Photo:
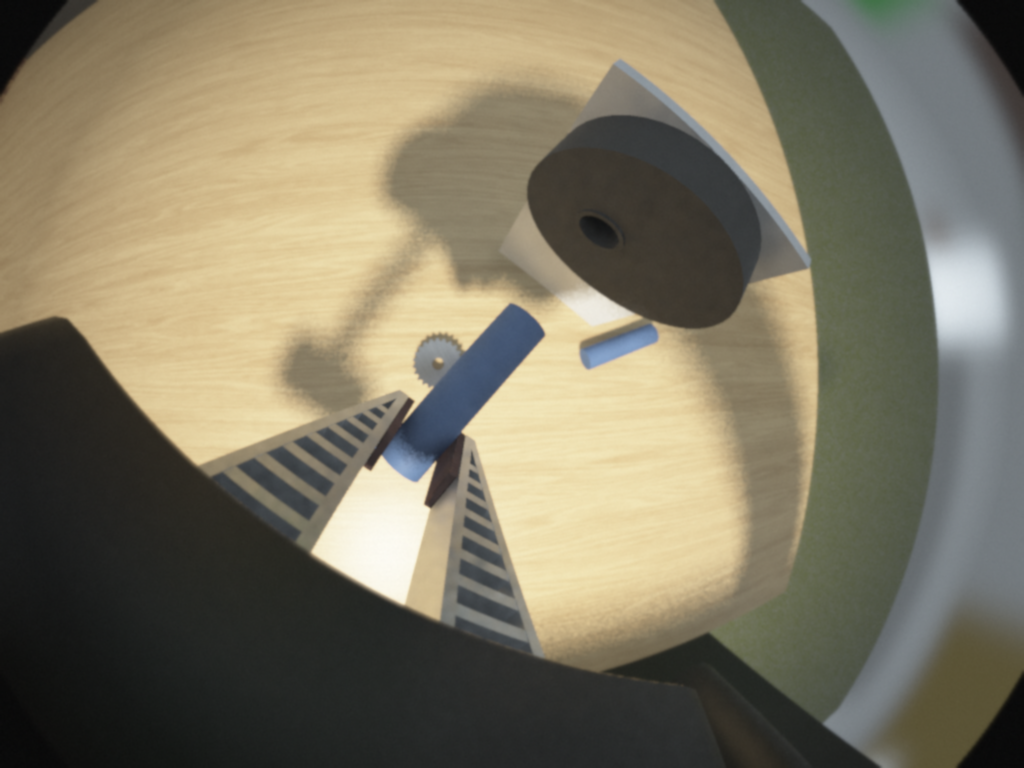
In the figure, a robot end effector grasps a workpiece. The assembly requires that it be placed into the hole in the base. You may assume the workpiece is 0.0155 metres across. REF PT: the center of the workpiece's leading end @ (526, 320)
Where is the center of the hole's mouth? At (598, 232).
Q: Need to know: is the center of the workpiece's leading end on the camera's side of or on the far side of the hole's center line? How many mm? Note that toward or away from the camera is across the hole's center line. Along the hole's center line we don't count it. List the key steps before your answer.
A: Tip at (526, 320), hole at (598, 232)
Gap along the axis ≈ 41.0 mm
Pushed straight in, it lands at (592, 232)
Its miss has a component of 3.4 px away from the camera
Scale that way ≈ 1.49 px/mm
Offset = 3.4 / 1.49 = 2.3 mm
Answer: 2.3 mm to the far side
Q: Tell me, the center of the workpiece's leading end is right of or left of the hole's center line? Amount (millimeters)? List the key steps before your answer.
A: Tip at (526, 320), hole at (598, 232)
Gap along the axis ≈ 41.0 mm
Pushed straight in, it lands at (592, 232)
Its miss has a component of 4.6 px left
Scale that way ≈ 2.86 px/mm
Offset = 4.6 / 2.86 = 1.6 mm
Answer: 1.6 mm left
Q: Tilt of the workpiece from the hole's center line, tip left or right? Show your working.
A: Tip at (526, 320)
50 mm back along its center line: (420, 440)
If it were straight, that would be at (432, 449)
The difference has a component of 14.9 px left
At about 3.25 px/mm, that's 14.9 / 3.25 = 4.6 mm
Its back end leans asin(4.6 / 50) = 5° that way, so its tip points right
Answer: Right
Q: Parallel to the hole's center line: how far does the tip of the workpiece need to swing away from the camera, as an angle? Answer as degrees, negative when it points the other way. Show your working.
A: If it were straight, the workpiece would be seen about 75° from end-on
It's seen about 74° from end-on
Its back end leans 75 - 74 = 1° towards the camera, so its tip points away from the camera
Answer: -1
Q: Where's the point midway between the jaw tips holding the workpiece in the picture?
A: (426, 431)
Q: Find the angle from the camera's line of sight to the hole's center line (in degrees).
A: 57
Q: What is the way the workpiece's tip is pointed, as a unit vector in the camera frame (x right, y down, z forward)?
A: [0.65, -0.75, 0.12]
